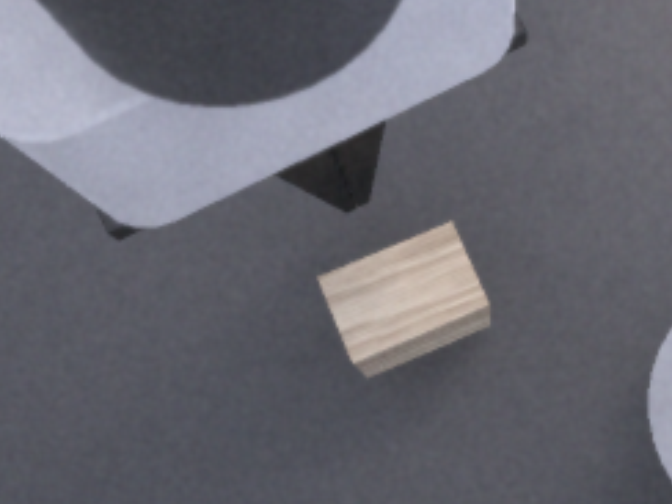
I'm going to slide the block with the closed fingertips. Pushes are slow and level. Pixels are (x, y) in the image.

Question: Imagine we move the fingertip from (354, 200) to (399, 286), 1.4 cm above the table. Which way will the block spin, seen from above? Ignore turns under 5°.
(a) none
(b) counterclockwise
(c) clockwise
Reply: a

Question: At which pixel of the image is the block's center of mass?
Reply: (408, 302)

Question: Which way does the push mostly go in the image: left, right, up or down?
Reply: down
